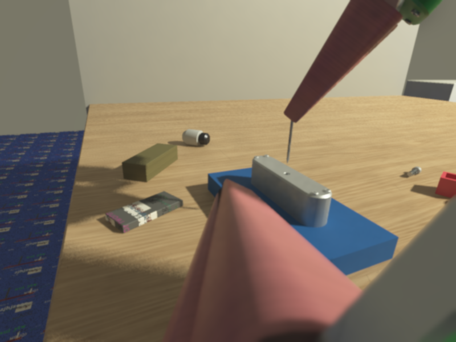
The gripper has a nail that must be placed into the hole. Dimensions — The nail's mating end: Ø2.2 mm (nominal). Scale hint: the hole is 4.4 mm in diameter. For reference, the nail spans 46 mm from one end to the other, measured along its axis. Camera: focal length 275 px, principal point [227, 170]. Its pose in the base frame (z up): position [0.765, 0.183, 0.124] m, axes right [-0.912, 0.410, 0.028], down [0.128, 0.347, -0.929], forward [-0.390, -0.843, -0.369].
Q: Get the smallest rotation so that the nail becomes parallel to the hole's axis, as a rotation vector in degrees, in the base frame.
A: [0, 0, 0]

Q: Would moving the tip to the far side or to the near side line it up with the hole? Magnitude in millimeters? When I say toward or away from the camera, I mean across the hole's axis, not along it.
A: 0.1 mm to the near side

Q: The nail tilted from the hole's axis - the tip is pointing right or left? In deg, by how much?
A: 0°

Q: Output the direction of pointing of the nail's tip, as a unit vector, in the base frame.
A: [0.00, 0.00, -1.00]

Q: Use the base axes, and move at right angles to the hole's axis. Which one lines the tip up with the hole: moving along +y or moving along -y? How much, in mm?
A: 0.5 mm +y

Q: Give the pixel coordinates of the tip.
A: [287, 163]

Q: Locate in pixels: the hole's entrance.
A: [286, 173]

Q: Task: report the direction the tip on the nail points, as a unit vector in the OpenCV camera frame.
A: [-0.03, 0.93, 0.37]

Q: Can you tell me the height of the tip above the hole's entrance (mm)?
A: 8.7

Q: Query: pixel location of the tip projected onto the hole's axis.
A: [288, 163]

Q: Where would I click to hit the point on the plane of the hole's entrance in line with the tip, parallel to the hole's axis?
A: [286, 173]

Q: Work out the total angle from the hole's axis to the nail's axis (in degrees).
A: 0
